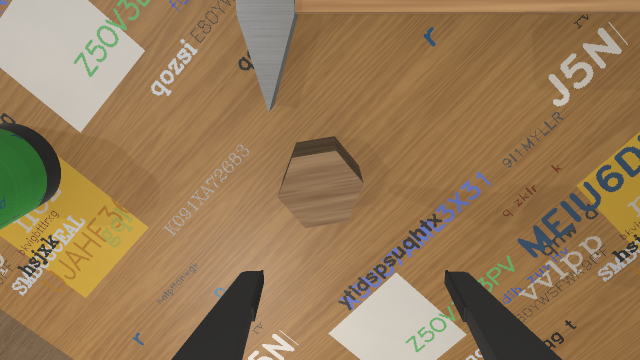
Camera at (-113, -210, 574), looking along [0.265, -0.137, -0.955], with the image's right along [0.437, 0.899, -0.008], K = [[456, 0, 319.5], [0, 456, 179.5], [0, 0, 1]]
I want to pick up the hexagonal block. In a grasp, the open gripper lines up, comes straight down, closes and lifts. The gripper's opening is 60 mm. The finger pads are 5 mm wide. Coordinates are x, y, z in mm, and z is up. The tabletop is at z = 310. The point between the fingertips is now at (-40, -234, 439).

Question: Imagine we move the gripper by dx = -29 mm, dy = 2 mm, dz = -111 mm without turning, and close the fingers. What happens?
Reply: The fingers miss it, and close on air.

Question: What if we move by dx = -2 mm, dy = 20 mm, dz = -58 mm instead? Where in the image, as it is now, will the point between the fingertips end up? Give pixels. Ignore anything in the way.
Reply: (385, 189)

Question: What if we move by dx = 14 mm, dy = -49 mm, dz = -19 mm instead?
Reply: (253, 328)

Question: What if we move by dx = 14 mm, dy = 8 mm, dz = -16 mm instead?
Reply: (387, 276)

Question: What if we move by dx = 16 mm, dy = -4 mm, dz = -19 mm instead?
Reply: (358, 288)

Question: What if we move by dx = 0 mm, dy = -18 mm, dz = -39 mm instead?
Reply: (308, 246)

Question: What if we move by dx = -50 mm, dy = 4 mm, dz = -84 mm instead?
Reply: (306, 101)
